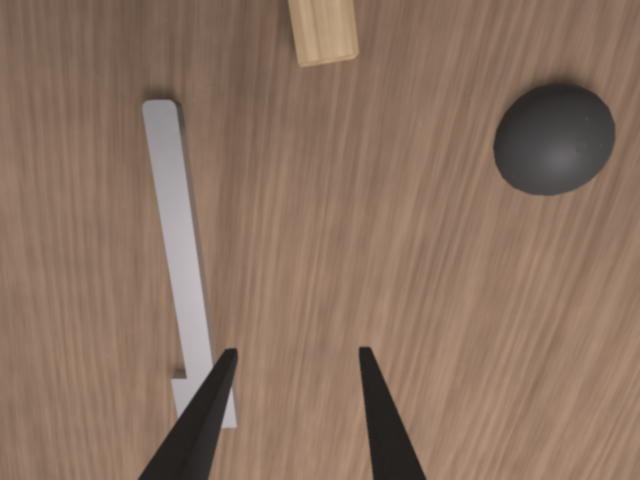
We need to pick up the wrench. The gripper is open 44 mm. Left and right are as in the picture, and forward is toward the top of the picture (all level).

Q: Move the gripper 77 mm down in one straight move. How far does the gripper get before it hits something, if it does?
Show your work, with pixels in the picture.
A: Path of the gripper's tip: (298, 353) to (305, 269)
Height above the table: 133 mm to 56 mm
Nothing is in the way.
Answer: All the way

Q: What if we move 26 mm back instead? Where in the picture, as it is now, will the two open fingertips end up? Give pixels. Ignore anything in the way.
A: (242, 410) and (356, 409)

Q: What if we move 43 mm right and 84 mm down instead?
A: (343, 265) and (422, 264)
